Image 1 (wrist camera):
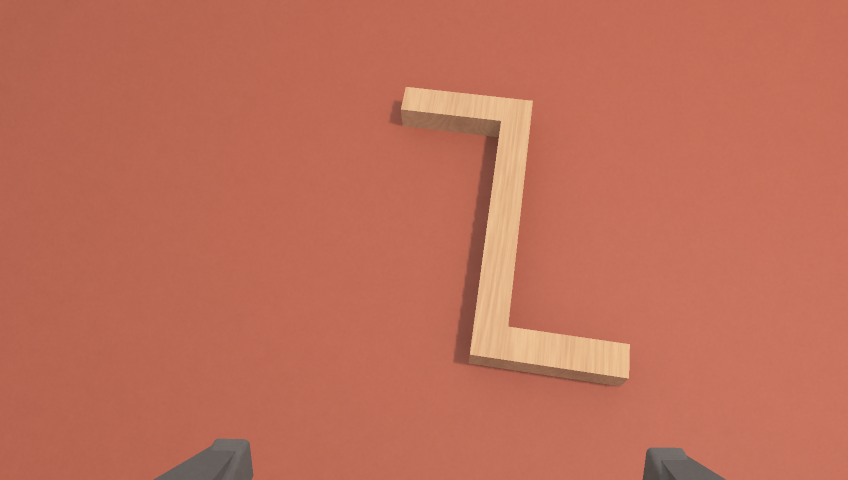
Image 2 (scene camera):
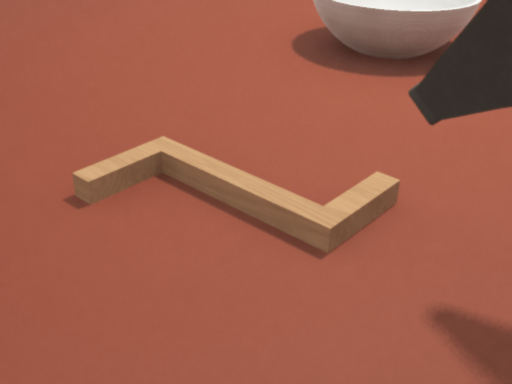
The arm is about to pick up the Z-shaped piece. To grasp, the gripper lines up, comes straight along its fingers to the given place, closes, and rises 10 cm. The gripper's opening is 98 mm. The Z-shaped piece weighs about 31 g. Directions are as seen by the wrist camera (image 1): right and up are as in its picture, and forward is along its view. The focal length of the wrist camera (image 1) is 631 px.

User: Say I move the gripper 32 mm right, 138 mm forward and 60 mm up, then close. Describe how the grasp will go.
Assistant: It's held firmly, and lifts cleanly.

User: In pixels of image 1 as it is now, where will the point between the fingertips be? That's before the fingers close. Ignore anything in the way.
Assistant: [503, 231]

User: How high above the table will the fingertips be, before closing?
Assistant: 13 mm

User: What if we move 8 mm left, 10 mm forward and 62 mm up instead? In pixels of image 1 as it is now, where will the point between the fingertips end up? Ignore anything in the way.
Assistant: [415, 216]

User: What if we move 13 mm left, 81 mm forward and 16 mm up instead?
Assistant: [402, 344]

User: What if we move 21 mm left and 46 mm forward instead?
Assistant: [375, 412]
